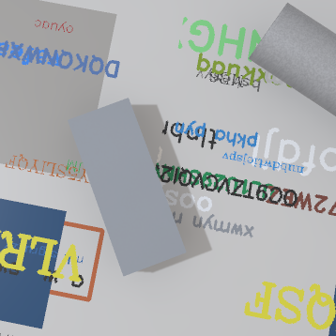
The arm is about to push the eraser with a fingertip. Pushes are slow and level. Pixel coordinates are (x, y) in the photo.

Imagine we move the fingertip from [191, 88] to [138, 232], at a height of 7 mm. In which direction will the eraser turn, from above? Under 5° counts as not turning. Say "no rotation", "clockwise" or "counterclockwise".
clockwise
